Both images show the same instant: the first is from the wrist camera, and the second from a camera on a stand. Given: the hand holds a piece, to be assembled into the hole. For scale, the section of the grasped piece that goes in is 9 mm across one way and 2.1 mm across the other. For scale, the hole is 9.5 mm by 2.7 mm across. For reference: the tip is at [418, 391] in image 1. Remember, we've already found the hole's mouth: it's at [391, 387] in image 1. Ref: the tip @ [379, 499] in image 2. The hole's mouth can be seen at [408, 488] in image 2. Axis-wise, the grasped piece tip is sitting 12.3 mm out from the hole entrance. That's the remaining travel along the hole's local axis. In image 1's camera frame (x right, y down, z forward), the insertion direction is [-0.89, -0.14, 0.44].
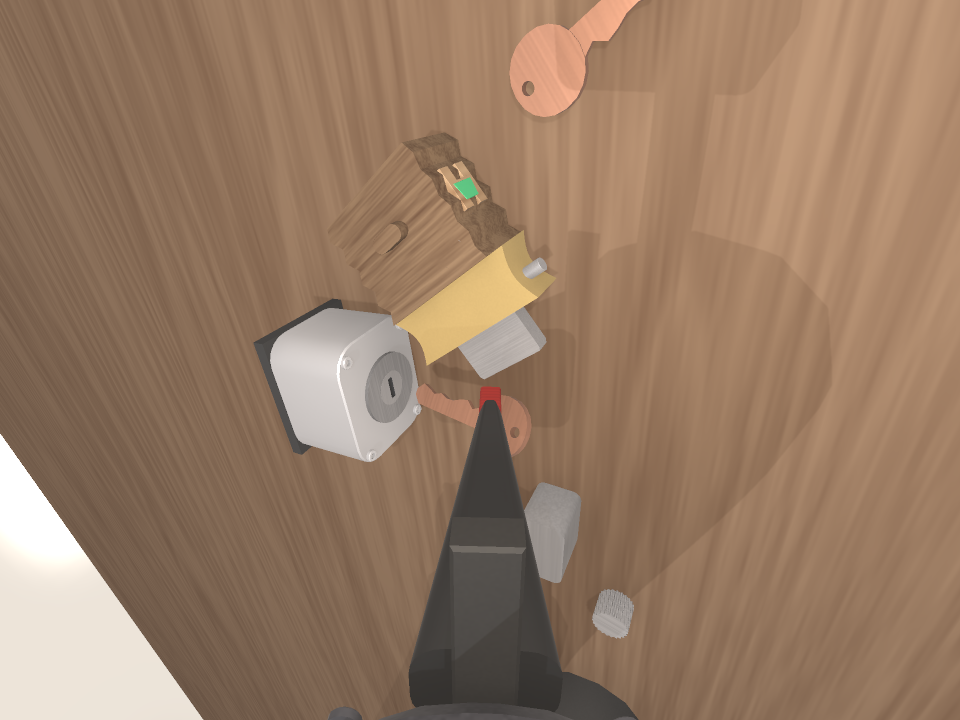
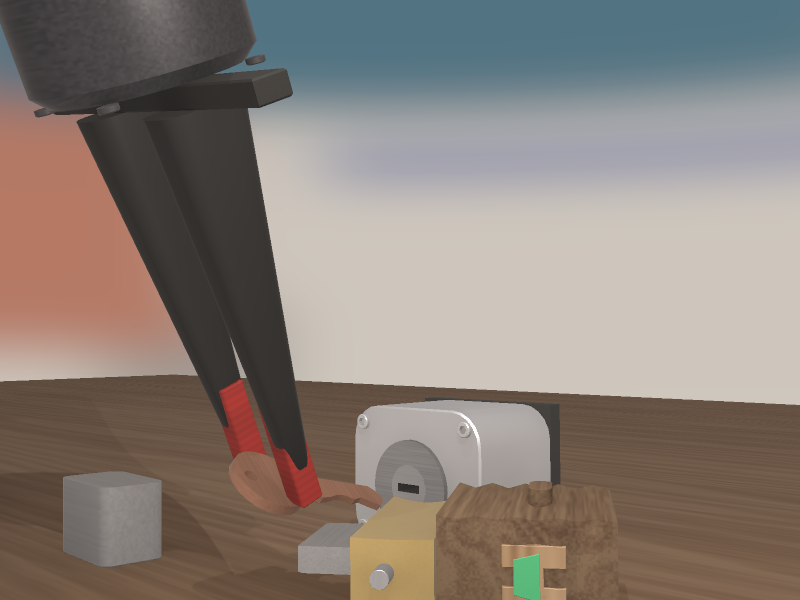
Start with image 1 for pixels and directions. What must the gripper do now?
Tilt the piece's rear end 9 deg toward the top of the picture and 10 deg away from the viewer, pivoting on its tip. Roll it 36 deg anticlockwise, as seen from its rear end. Move the piece 0.0007 m toward the bottom of the picture and 0.0021 m toward the viewer. Then push it straight in.
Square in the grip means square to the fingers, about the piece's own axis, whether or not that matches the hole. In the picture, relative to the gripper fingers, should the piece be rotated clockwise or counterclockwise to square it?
It should be rotated counterclockwise.
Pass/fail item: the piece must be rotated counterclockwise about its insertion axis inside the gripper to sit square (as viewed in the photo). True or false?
True
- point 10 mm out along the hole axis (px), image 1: [410, 391]
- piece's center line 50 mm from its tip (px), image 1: [513, 431]
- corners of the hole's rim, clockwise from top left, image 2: [397, 482], [419, 485], [419, 494], [397, 491]
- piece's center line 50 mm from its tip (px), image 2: [252, 480]
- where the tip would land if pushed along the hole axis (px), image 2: [406, 494]
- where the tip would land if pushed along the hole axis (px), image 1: [394, 386]
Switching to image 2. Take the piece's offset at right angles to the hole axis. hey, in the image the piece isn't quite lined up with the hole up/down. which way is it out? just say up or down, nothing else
down
